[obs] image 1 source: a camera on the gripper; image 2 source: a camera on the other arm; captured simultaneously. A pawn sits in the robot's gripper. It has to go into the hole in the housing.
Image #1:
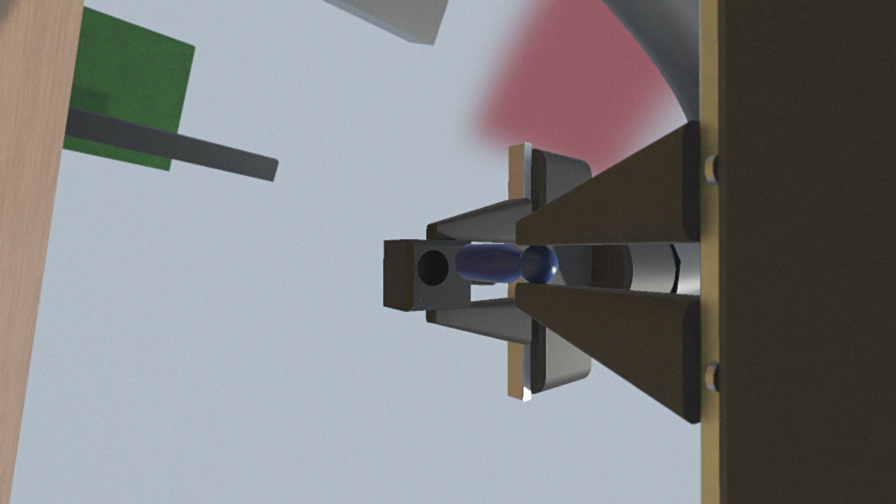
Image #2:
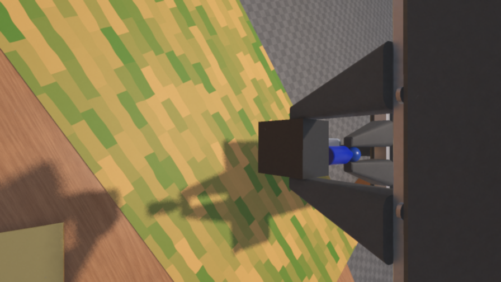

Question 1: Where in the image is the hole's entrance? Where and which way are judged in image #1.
x=433, y=267

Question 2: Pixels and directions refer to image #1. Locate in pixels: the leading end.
x=469, y=262

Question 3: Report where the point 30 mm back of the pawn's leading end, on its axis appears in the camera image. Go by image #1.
x=529, y=264

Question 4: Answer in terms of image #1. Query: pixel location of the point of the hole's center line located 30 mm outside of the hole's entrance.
x=479, y=270

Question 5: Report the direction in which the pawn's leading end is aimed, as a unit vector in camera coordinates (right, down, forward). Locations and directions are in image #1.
[-0.54, 0.01, 0.84]

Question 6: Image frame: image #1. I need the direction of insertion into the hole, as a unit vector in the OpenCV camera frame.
[-0.54, 0.01, 0.84]

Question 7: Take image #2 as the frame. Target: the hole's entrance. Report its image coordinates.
x=301, y=152

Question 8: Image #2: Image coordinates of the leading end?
x=325, y=155

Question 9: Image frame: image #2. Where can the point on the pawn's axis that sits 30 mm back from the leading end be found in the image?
x=350, y=154

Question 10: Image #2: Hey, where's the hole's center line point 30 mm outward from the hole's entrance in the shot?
x=330, y=151

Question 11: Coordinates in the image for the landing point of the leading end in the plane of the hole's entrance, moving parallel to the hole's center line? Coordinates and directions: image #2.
x=301, y=157

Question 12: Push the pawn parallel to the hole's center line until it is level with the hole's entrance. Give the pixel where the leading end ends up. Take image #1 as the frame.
x=433, y=260
